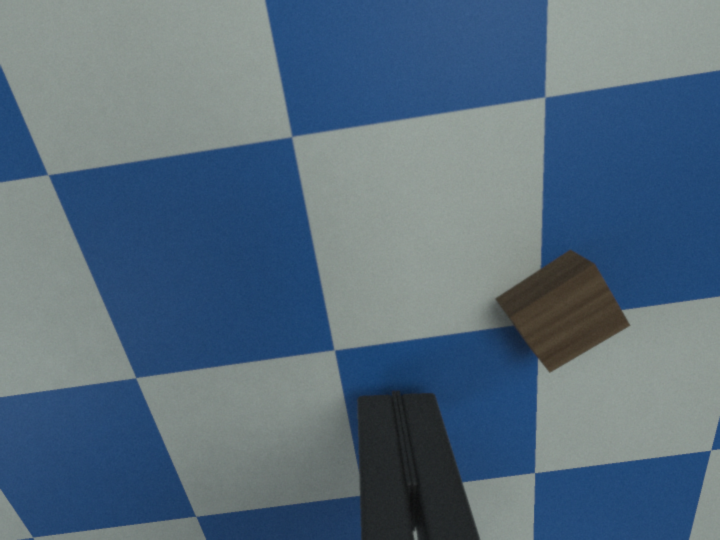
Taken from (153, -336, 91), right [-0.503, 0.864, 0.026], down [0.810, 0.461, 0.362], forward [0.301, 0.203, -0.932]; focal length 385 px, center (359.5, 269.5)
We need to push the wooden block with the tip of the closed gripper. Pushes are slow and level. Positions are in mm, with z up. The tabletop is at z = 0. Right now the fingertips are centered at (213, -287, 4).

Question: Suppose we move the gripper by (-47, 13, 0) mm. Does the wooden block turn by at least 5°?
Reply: Yes.

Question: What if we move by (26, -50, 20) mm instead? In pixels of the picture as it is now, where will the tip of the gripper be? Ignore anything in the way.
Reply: (158, 467)

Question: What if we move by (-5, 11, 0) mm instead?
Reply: (435, 414)

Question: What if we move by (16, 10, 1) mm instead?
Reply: (396, 464)
